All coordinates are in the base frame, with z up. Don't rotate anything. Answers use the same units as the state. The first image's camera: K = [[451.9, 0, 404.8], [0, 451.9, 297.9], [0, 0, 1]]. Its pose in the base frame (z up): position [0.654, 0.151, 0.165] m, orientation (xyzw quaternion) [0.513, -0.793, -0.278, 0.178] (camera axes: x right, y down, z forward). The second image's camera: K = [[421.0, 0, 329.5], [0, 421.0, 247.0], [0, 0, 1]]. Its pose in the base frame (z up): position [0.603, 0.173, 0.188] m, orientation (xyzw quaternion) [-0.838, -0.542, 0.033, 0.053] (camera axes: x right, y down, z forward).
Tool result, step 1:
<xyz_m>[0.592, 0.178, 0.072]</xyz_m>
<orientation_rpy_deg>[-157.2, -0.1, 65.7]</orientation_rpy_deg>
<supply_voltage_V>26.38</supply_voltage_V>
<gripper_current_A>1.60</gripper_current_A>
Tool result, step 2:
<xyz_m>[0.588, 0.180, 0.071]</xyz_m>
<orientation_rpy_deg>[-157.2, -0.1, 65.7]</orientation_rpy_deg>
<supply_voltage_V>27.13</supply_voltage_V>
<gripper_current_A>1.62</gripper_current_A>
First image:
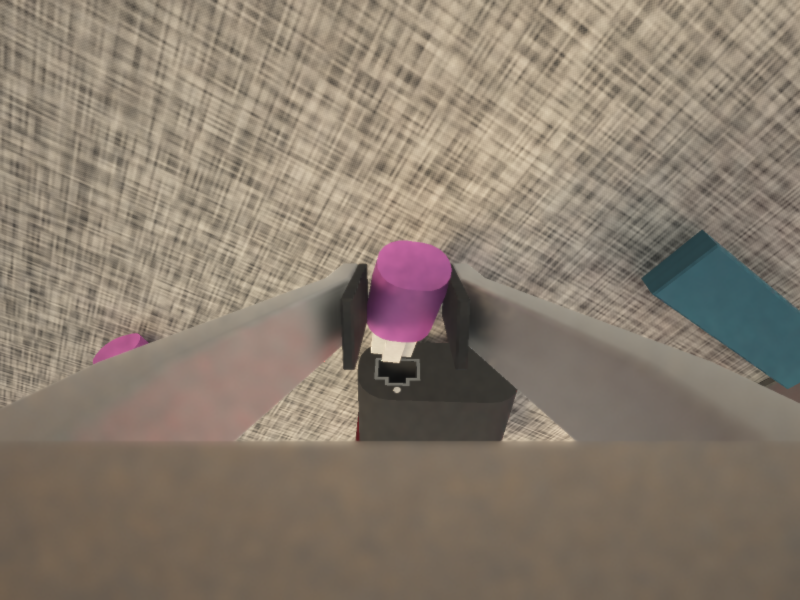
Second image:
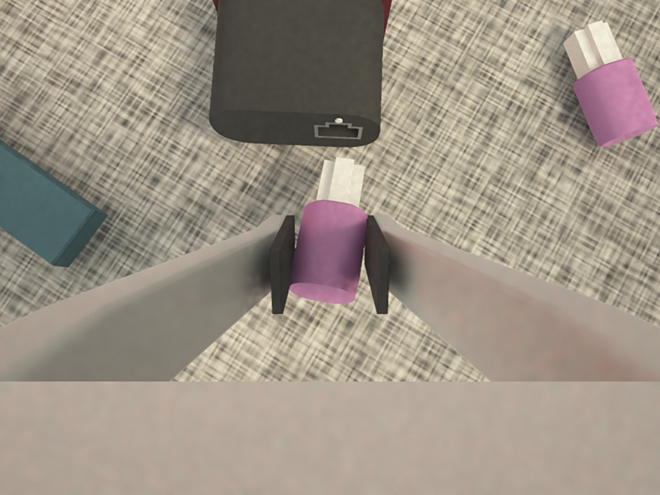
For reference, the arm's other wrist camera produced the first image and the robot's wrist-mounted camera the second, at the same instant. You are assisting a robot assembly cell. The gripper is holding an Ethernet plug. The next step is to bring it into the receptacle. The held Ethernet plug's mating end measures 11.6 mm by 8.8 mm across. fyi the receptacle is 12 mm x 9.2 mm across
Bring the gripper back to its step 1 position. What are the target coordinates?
[0.592, 0.178, 0.072]
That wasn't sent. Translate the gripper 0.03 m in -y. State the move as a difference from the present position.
[0.000, -0.030, 0.000]
